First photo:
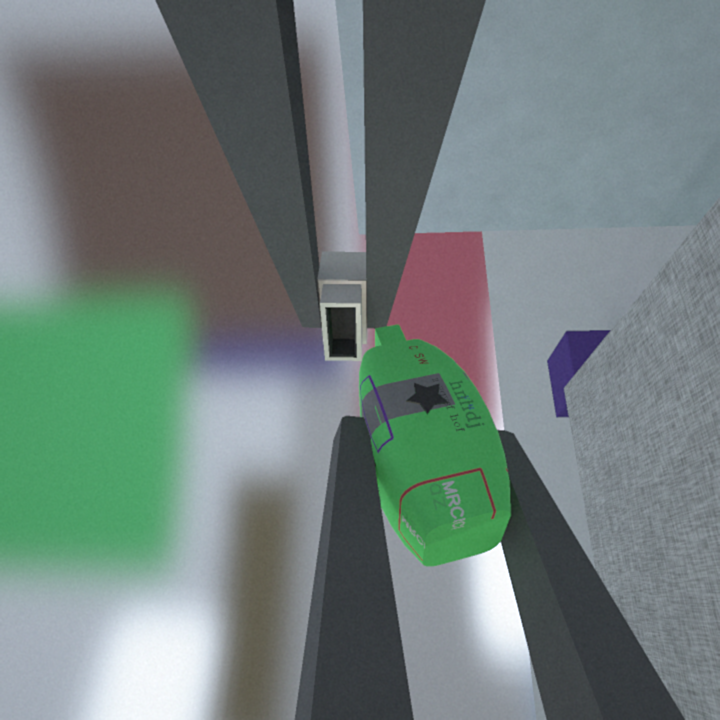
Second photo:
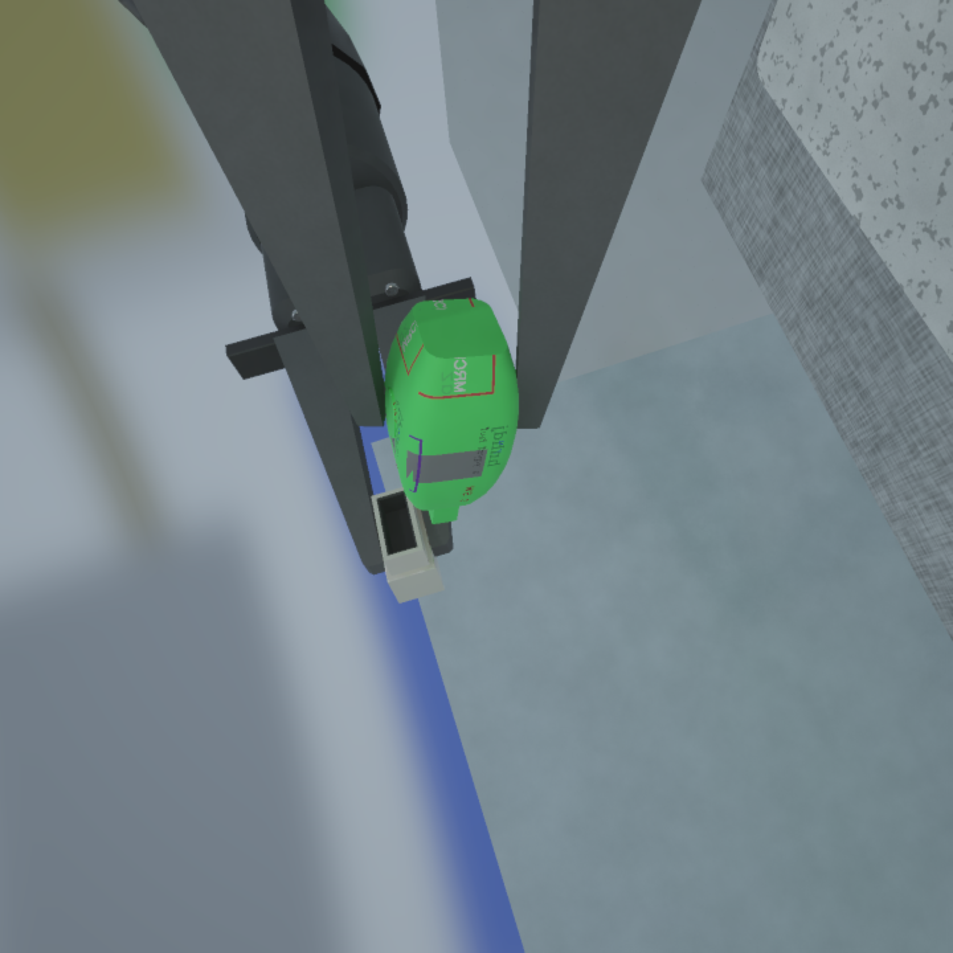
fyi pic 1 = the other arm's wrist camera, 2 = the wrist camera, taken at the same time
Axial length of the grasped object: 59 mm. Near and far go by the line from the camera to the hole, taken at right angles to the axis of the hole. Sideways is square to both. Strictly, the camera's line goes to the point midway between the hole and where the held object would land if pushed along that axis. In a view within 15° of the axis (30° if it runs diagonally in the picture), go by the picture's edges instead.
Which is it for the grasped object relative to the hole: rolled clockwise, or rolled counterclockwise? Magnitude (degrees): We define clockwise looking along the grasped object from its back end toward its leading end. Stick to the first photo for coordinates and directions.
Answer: Counterclockwise, 1°

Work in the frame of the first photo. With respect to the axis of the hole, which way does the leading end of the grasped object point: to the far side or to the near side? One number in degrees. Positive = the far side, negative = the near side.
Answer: 1

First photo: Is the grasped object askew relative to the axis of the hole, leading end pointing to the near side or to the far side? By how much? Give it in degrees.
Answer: Far side, 1°

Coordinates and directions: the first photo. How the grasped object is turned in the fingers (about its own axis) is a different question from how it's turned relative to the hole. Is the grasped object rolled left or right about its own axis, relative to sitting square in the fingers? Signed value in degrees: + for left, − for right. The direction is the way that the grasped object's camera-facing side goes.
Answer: 17

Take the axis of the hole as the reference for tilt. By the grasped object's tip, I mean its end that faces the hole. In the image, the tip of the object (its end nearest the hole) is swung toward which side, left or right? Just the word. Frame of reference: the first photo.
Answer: left

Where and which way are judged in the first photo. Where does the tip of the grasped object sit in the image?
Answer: (386, 349)

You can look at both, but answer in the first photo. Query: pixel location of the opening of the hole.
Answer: (341, 333)

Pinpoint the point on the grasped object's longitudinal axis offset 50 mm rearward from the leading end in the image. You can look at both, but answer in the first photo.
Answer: (449, 503)

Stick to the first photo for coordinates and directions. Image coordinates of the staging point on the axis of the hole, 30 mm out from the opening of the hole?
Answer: (334, 413)

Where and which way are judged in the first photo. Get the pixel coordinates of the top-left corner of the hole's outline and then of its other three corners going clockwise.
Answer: (327, 308), (353, 308), (355, 356), (331, 355)

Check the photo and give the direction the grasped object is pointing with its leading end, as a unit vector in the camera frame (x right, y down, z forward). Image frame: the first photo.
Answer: [-0.24, -0.68, 0.69]

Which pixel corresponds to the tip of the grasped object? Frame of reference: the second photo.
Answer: (436, 497)

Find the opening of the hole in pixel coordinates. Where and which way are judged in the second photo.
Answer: (396, 521)

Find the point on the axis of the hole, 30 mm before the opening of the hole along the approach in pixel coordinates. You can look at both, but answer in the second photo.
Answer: (367, 459)

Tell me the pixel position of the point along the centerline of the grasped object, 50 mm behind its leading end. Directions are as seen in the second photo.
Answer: (455, 358)

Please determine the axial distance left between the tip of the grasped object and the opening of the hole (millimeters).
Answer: 6.2 mm

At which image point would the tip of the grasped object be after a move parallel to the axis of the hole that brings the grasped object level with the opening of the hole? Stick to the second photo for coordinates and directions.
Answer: (440, 509)

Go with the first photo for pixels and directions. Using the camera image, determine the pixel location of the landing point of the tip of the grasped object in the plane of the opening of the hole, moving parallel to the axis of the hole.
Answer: (386, 334)

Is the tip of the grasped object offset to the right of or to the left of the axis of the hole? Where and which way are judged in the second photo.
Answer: Right

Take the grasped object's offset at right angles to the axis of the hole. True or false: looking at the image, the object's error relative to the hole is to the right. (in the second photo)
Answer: True
